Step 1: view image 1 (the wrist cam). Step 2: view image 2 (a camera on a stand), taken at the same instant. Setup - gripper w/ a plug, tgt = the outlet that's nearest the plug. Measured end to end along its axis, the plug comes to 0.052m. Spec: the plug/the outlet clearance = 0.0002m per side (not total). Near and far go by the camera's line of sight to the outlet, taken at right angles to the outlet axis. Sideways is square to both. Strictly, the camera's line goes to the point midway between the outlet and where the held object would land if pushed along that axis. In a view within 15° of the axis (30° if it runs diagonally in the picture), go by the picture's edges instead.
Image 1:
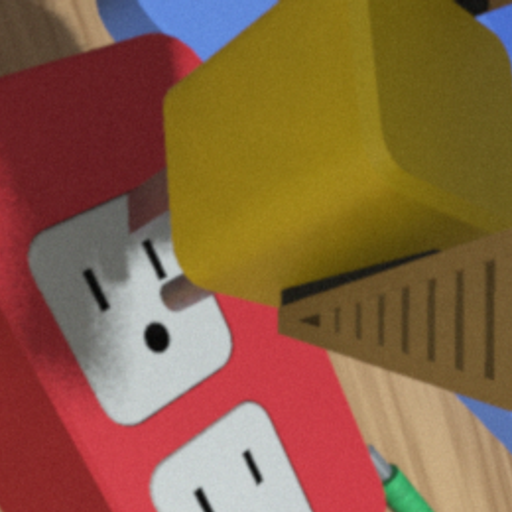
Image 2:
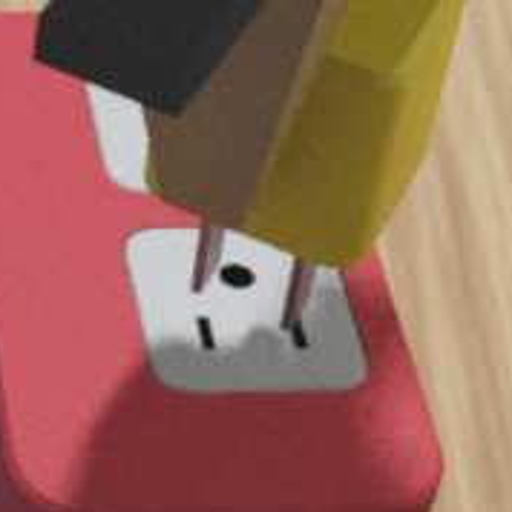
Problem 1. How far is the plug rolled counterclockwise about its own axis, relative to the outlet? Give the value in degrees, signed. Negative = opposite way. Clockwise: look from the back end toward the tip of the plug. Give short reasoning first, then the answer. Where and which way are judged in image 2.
Across its tip, its midline runs from (216, 250) to (315, 290)
Matched to the outlet, that would run from (211, 274) to (318, 266)
So it's rolled about 34° clockwise
=> -34
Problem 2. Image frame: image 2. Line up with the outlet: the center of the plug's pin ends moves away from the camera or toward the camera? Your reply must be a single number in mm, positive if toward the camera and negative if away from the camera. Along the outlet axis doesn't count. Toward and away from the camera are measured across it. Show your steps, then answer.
Image 2: tip at (265, 270), outlet at (244, 305)
Image 1: tip at (168, 260), outlet at (140, 304)
Let g be the gap along the axis, d the offset away from image 2's camera, and s the offset to the right in image 2
s ≈ 1.6 mm
In image 2 it looks 5.1 mm out along the axis: 0.75 g + 0.67 d = 5.1
In image 1 it looks -5.0 mm across the axis (down is positive): 0.98 d - 0.18 s = -5.0
Solving: g = 11.1 mm, d = -4.8 mm
=> -4.8
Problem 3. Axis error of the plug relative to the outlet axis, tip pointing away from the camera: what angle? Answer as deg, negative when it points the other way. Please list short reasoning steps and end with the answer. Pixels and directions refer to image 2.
Tip at (265, 270)
20 mm back along its center line: (285, 164)
If it were straight, that would be at (294, 150)
The difference has a component of 13.9 px toward the camera
At about 5.11 px/mm, that's 13.9 / 5.11 = 2.7 mm
Its back end leans asin(2.7 / 20) = 8° that way, so its tip points away from the camera
=> 8
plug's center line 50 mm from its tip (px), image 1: (440, 103)
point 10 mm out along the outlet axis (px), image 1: (178, 293)
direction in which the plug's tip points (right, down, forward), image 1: [-0.69, 0.17, 0.70]
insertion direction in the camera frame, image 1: [-0.70, 0.03, 0.72]
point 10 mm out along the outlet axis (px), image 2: (258, 250)
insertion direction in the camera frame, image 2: [-0.11, 0.61, 0.78]
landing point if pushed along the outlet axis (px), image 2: (250, 331)
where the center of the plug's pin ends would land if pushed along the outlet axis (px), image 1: (127, 274)
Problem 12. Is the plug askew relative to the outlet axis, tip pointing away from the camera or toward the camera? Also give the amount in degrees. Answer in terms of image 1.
toward, 4°
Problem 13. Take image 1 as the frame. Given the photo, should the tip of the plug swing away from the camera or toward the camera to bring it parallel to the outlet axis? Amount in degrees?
away, 4°
